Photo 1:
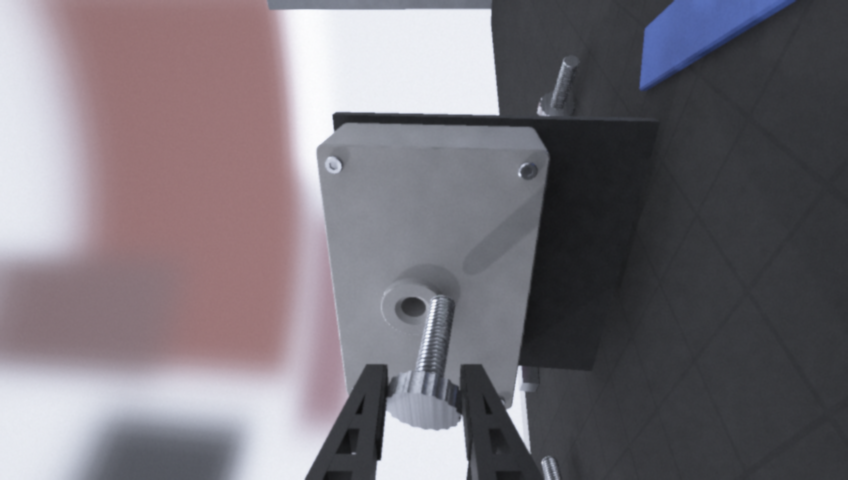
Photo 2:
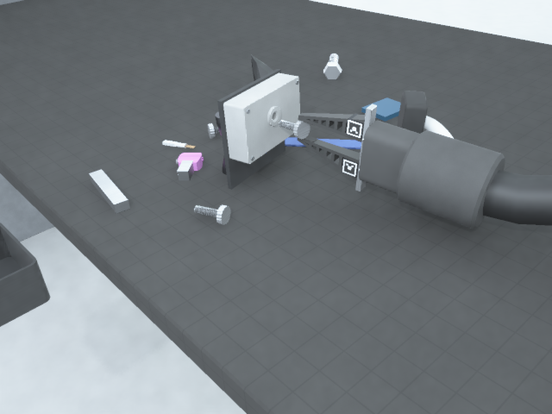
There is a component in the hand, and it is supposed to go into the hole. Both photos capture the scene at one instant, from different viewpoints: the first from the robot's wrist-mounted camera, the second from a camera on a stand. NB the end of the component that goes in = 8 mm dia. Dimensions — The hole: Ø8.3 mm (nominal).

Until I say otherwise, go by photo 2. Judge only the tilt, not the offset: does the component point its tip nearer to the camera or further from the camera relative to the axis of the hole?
further
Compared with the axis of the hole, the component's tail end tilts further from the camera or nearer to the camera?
nearer
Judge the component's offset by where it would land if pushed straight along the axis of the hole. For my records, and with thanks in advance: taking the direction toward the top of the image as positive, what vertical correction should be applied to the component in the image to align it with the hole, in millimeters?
+5.6 mm
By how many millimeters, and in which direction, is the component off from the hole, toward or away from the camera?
10.0 mm away from the camera
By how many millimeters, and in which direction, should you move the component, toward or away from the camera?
10.0 mm toward the camera
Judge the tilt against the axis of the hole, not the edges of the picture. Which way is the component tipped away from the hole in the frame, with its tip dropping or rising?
rising
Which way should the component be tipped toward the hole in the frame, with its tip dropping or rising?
dropping
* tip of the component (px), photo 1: x=443, y=302
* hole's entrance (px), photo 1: x=412, y=310
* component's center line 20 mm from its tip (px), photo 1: x=432, y=359
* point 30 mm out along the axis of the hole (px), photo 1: x=398, y=383
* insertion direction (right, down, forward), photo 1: [0.10, -0.47, 0.87]
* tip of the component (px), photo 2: x=281, y=123
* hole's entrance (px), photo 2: x=275, y=116
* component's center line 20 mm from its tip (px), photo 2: x=293, y=127
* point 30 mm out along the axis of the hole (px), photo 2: x=299, y=122
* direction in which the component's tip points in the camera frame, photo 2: [-0.66, -0.30, 0.69]
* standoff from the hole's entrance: 2.9 mm
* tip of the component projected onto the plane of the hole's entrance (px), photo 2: x=279, y=122
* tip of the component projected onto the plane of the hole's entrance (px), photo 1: x=443, y=297
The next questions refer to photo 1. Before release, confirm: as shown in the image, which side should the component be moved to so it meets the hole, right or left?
Left
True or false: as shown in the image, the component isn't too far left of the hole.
True
